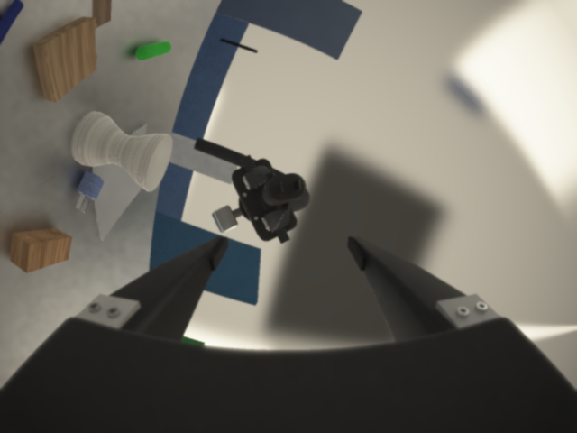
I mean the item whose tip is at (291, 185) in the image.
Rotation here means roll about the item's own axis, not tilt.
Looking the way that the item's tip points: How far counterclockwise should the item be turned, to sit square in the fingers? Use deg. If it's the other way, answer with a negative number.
-15
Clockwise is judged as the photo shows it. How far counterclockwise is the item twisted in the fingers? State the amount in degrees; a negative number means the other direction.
-15
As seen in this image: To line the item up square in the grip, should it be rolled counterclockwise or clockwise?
Counterclockwise
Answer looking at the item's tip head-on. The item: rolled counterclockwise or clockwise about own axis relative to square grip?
Clockwise
